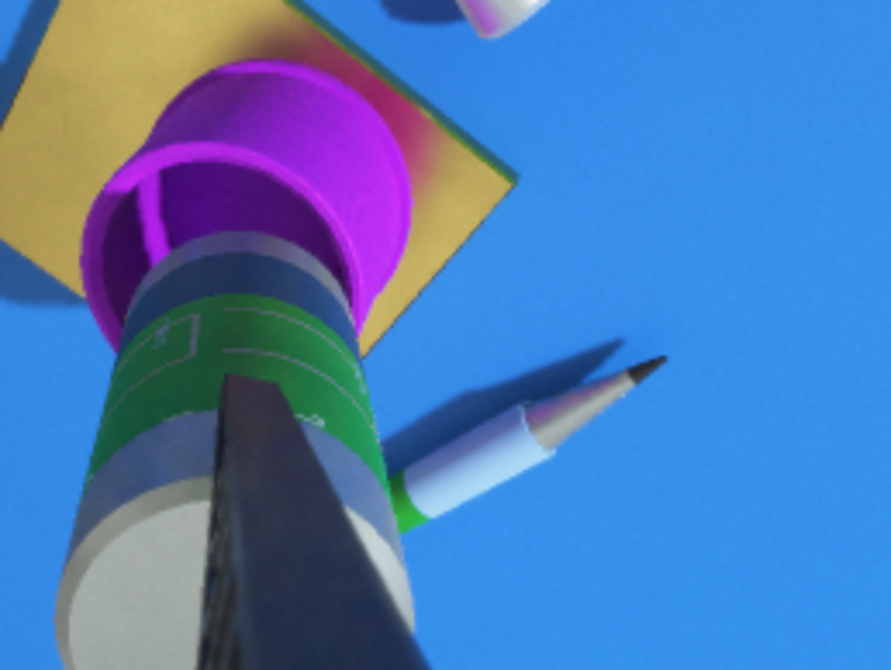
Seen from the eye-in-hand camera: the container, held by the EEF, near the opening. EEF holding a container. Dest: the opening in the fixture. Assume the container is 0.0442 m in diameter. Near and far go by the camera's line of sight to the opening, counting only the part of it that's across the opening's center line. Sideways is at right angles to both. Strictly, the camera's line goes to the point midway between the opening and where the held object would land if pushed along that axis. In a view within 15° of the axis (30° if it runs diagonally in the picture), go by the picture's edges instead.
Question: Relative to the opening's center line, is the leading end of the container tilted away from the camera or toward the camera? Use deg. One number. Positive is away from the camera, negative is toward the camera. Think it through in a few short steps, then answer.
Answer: Leading end at [239, 342]
10 mm back along its center line: [239, 362]
If it were straight, that would be at [224, 368]
The difference has a component of 11.1 px toward the camera
At about 4.47 px/mm, that's 11.1 / 4.47 = 2.5 mm
Its tail end leans asin(2.5 / 10) = 14° that way, so its leading end points away from the camera
Answer: 14

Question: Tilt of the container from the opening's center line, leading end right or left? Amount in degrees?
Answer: Left, 10°
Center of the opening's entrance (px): [217, 291]
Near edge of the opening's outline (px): [278, 188]
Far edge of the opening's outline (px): [165, 379]
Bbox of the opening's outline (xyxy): [98, 164, 342, 400]
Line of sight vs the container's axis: 22°
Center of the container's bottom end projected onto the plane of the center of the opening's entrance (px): [263, 301]
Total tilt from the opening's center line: 18°
